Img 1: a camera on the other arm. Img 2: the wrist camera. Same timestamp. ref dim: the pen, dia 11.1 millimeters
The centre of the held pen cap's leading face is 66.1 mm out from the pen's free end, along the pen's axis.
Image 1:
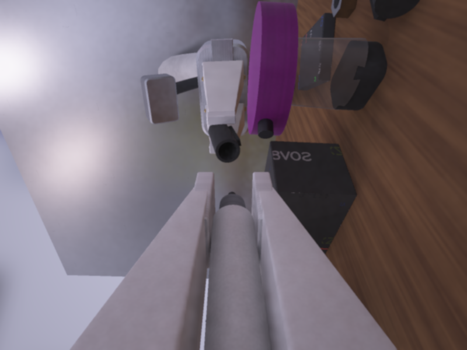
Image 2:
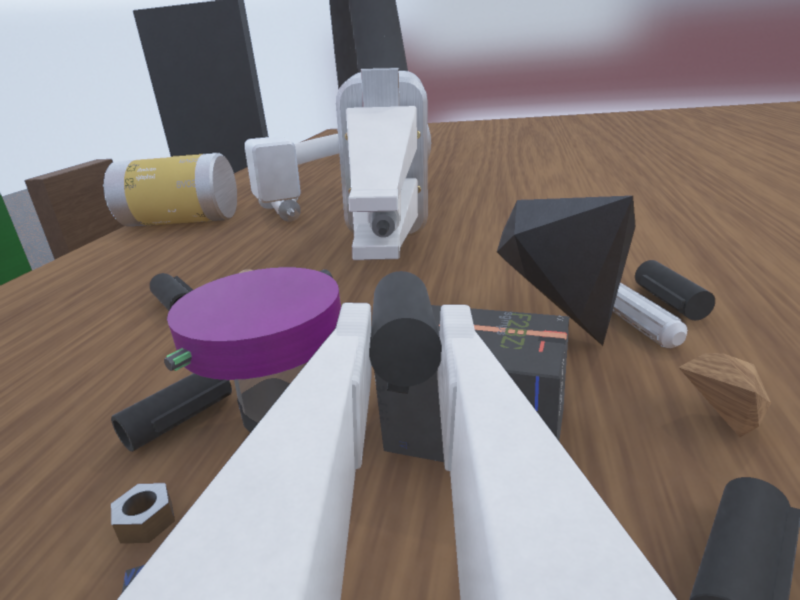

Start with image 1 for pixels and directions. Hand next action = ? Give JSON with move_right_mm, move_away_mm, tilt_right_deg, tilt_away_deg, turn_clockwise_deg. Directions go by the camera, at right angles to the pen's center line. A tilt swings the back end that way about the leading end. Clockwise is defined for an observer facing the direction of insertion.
{"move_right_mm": 1.4, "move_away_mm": -7.5, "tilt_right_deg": 9, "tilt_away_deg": -2, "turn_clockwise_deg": 0}
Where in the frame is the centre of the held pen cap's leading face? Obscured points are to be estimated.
x=228, y=151
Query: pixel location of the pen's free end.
x=231, y=195
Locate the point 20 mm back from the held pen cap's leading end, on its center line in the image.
x=223, y=141
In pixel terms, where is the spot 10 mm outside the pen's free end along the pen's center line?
x=231, y=183
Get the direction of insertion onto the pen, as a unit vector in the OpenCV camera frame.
[0.02, 0.45, -0.89]
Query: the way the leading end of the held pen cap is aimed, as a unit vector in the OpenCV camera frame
[0.18, 0.42, -0.89]
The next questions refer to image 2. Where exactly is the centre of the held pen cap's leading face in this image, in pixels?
x=400, y=297
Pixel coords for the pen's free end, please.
x=382, y=231
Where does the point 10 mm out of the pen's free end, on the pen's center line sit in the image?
x=381, y=239
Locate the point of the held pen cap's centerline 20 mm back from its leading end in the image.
x=402, y=318
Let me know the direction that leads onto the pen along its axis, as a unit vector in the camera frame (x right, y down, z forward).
[0.00, -0.43, 0.90]
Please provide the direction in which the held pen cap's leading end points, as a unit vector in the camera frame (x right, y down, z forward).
[-0.02, -0.28, 0.96]
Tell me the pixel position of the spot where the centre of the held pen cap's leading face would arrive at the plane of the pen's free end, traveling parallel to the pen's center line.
x=401, y=228
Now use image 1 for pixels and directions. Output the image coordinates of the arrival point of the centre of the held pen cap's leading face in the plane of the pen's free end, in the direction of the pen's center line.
x=229, y=210
